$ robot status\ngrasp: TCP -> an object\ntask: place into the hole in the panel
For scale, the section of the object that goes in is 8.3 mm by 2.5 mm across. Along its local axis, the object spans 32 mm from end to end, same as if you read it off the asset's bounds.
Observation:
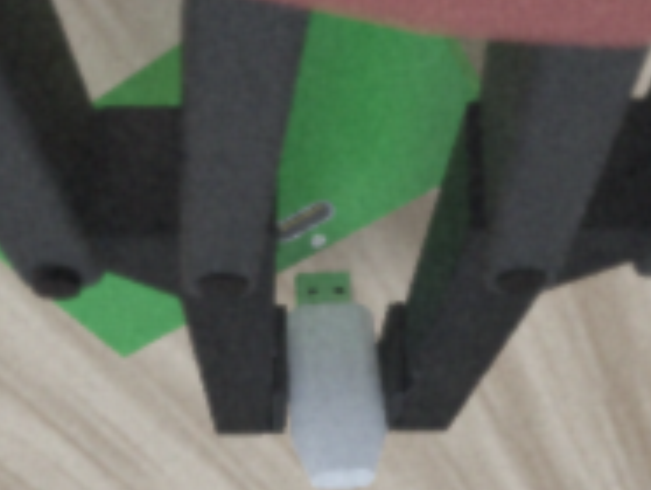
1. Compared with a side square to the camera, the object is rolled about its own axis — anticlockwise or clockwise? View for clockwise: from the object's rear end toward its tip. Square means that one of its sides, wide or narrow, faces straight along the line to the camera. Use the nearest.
Clockwise
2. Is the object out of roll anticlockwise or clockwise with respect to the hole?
Clockwise
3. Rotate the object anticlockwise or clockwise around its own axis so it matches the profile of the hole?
Anticlockwise
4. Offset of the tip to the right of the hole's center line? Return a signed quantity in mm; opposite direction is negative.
+1
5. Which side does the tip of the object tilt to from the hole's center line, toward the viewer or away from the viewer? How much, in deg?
6° toward
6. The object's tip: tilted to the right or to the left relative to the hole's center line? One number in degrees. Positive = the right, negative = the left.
+4
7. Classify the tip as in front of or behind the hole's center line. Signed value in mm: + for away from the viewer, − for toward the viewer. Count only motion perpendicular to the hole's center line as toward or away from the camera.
+3
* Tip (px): [323, 276]
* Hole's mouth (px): [302, 221]
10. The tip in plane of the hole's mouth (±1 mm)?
No
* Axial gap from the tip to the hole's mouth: 7 mm
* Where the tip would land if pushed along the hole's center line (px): [315, 236]
